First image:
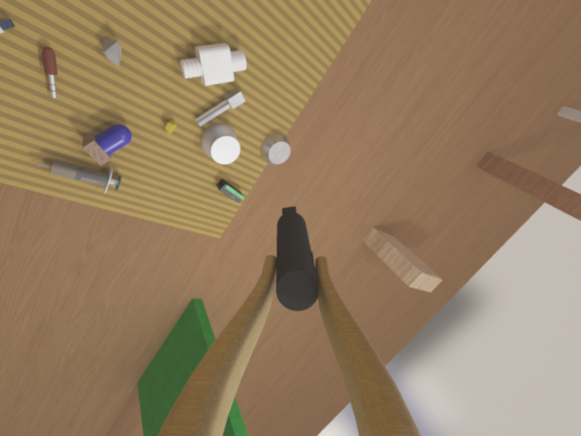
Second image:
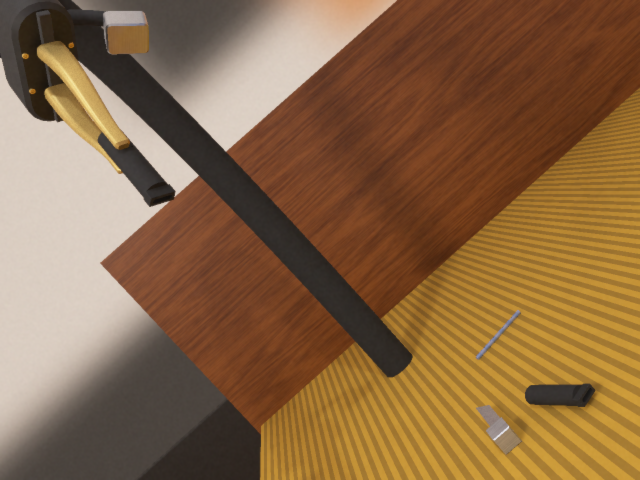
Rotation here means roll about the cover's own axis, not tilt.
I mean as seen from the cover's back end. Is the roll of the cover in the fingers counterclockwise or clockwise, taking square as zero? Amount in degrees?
9° counterclockwise
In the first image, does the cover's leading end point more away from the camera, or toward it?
Away
